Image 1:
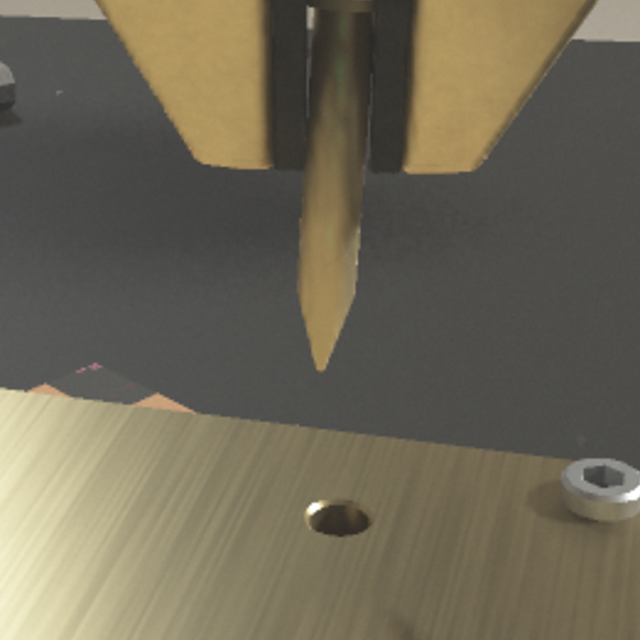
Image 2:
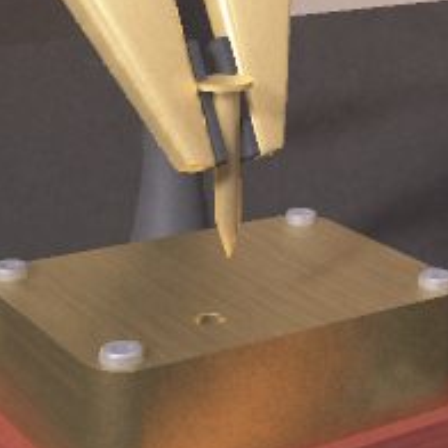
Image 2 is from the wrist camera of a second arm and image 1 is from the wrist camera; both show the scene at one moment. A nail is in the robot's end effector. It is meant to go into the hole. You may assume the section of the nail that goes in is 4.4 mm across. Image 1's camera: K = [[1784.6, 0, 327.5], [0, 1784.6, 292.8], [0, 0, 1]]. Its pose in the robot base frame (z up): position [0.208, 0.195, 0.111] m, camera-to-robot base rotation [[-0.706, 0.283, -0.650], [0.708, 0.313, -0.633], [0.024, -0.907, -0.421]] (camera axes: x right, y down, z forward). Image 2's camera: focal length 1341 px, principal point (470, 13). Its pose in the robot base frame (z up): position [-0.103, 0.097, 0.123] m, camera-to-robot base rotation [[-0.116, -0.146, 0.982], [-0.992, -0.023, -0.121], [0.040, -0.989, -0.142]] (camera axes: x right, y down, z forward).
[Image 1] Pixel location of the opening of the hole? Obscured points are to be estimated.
(339, 517)
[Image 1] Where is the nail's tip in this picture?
(320, 368)
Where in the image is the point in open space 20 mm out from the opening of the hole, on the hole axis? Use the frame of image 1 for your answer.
(346, 285)
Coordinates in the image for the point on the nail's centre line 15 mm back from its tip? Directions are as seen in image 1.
(332, 188)
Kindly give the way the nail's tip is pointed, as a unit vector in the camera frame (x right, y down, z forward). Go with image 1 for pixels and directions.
[-0.06, 0.90, 0.43]
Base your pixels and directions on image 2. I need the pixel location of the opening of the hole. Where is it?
(208, 318)
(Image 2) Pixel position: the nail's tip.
(229, 256)
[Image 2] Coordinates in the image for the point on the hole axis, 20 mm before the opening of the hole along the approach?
(210, 206)
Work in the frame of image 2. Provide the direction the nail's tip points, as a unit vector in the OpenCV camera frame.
[-0.01, 0.99, 0.16]
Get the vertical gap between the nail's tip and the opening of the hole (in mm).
11
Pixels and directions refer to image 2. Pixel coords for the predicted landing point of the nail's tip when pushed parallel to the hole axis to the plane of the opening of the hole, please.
(228, 320)
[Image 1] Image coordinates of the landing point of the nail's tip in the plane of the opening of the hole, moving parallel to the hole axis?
(317, 496)
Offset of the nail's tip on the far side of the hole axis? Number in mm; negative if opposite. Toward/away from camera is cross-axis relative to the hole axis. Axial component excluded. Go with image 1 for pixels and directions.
3
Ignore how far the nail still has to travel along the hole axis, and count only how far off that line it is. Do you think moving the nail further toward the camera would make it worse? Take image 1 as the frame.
No
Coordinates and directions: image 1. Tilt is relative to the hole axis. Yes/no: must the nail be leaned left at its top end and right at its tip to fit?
yes
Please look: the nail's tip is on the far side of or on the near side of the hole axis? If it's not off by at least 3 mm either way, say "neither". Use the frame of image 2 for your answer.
neither
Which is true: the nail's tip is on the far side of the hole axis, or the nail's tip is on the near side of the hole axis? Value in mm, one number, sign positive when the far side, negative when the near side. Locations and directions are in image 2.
-1
